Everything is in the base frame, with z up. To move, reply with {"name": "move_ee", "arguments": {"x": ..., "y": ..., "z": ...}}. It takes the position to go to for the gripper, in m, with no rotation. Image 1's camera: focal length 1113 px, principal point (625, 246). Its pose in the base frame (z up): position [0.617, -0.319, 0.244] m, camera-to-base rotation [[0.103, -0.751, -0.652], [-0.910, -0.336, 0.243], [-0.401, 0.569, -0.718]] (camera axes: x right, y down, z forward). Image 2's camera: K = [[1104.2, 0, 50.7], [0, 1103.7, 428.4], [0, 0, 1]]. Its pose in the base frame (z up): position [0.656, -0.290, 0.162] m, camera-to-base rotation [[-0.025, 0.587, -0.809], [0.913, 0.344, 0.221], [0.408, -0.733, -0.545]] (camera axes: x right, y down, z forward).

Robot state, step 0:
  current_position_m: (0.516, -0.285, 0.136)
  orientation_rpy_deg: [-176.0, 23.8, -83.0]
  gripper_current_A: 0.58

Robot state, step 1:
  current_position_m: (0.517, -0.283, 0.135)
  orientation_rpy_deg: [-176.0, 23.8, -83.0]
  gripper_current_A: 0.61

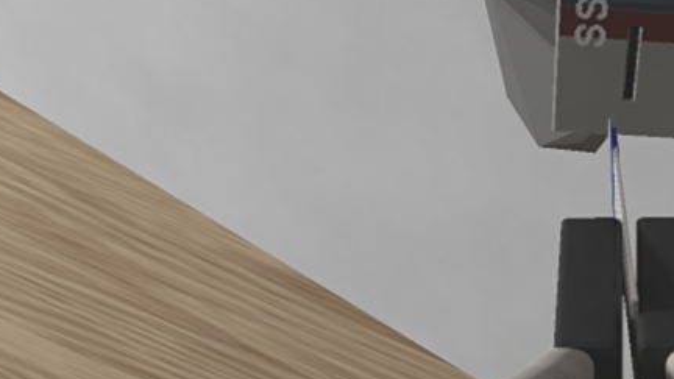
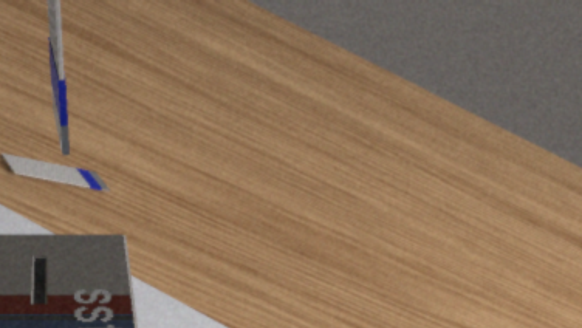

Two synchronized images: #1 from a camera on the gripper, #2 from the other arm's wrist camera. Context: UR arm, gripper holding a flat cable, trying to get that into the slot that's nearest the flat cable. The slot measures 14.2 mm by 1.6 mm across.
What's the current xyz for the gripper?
(0.517, -0.283, 0.135)

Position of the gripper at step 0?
(0.516, -0.285, 0.136)

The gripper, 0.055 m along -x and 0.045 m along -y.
{"name": "move_ee", "arguments": {"x": 0.462, "y": -0.328, "z": 0.135}}

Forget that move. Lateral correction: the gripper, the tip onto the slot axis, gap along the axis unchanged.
{"name": "move_ee", "arguments": {"x": 0.520, "y": -0.286, "z": 0.134}}
